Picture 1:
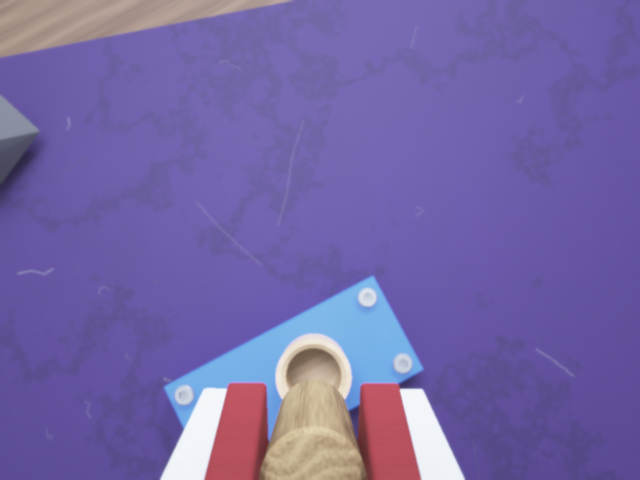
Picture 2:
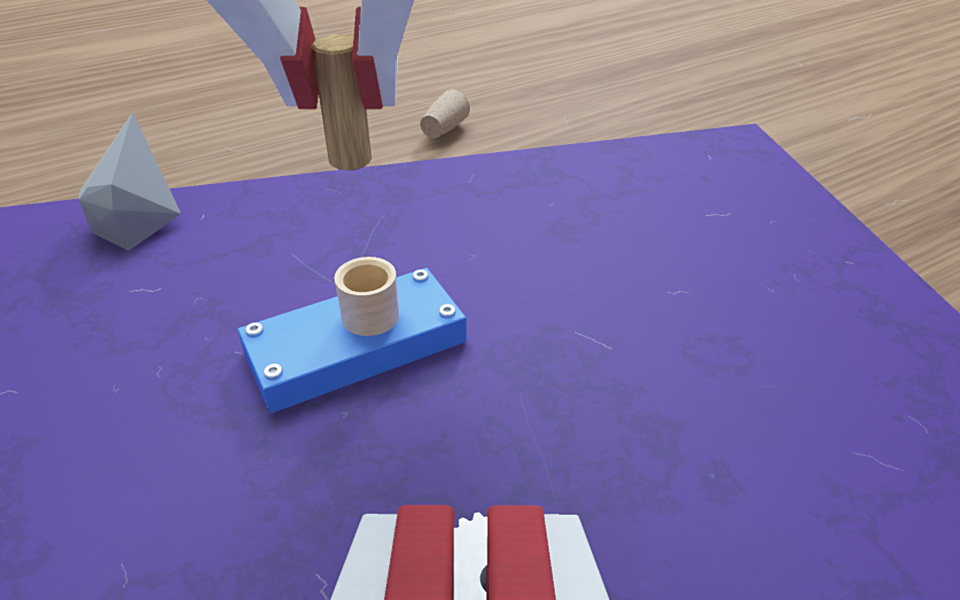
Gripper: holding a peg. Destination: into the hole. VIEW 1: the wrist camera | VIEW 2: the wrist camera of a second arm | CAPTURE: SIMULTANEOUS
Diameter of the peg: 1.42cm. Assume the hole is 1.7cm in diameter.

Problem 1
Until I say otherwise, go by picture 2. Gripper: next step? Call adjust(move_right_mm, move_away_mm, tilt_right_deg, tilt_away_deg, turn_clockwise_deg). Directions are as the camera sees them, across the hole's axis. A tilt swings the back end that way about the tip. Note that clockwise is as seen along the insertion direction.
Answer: adjust(0.0, 0.0, 0, 0, 0)
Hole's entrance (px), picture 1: [313, 377]
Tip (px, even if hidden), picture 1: [313, 414]
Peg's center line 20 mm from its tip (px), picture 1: [313, 441]
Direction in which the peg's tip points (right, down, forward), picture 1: [-0.01, 0.11, 0.99]
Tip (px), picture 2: [350, 160]
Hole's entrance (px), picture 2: [365, 275]
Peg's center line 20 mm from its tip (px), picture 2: [343, 104]
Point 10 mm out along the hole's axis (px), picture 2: [362, 254]
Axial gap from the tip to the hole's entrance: 48.6 mm
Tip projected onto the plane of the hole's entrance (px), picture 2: [365, 275]
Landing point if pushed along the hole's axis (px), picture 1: [313, 377]
